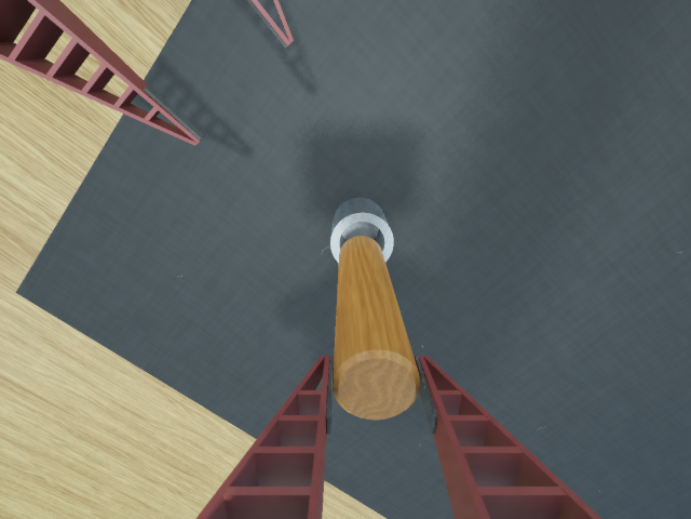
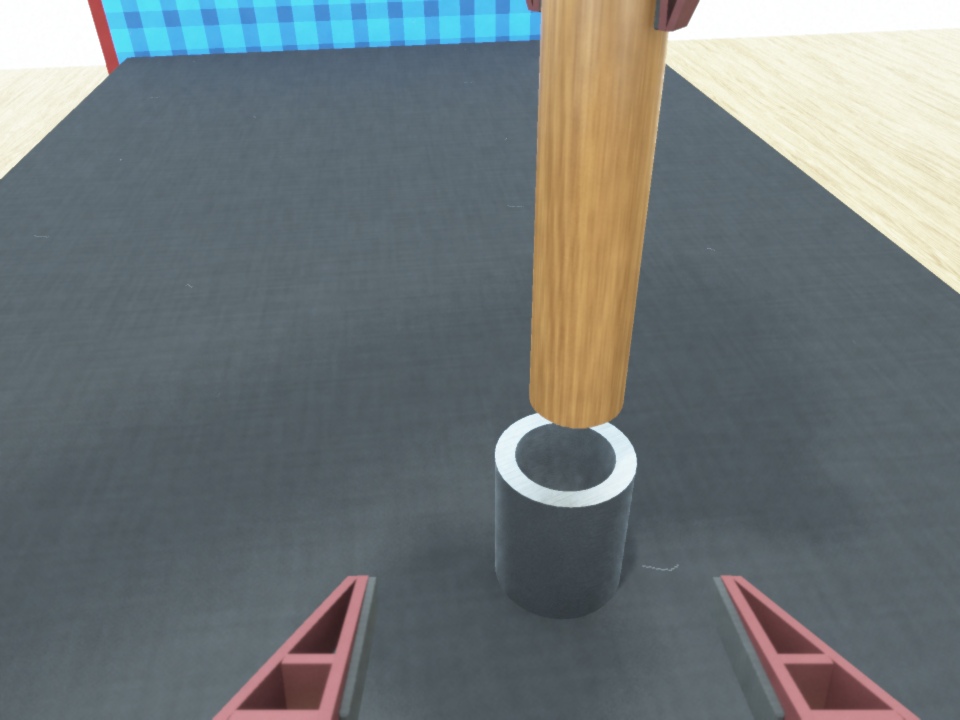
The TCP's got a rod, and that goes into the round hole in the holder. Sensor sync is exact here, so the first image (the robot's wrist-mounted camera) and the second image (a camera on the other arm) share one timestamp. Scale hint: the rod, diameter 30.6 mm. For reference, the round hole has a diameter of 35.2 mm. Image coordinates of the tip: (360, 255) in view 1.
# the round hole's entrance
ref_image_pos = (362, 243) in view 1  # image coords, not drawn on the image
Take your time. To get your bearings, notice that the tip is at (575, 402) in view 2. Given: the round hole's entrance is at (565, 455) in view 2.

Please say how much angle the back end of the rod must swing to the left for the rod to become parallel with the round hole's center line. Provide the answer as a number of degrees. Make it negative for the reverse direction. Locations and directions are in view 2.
0

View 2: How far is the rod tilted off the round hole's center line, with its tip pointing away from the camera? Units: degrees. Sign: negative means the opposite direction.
0
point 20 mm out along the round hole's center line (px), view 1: (363, 252)
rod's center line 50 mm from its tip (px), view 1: (364, 286)
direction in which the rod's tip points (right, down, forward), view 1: [0.00, -0.36, 0.93]
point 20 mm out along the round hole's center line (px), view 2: (568, 410)
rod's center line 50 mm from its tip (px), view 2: (586, 267)
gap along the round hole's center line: 24 mm
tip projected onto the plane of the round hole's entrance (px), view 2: (571, 456)
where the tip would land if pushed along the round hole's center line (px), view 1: (359, 244)
